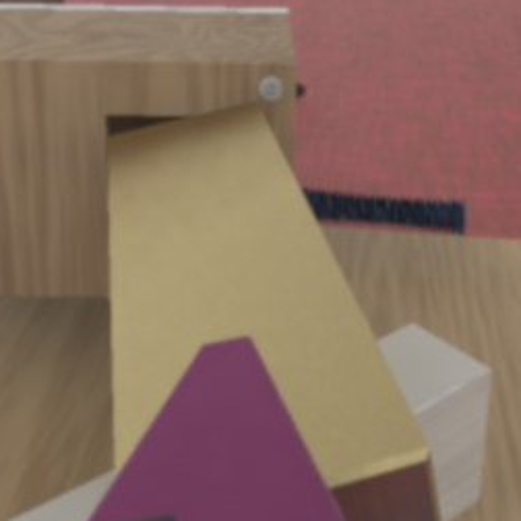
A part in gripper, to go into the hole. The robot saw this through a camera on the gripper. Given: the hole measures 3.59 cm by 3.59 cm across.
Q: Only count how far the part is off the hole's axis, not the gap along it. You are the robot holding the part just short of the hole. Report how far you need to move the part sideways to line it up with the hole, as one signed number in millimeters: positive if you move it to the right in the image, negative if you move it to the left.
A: -2.8 mm
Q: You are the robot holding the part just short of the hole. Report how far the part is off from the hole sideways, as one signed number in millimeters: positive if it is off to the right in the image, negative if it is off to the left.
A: +2.8 mm
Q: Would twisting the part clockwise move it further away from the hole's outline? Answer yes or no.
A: No
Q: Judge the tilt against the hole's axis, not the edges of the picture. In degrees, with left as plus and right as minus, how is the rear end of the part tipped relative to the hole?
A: -9°
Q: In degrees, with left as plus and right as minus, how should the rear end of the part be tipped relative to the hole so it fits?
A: +9°
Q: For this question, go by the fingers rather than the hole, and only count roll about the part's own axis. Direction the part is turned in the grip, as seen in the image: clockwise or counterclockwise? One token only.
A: clockwise
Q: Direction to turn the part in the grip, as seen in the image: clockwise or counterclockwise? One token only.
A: counterclockwise
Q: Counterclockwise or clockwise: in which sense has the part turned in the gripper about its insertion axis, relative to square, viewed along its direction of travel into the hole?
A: Clockwise
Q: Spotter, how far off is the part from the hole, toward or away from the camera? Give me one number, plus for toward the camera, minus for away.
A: +3.6 mm
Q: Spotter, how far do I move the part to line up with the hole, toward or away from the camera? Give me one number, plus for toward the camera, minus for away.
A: -3.6 mm
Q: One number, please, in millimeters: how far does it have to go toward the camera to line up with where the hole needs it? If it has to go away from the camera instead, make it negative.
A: -3.6 mm
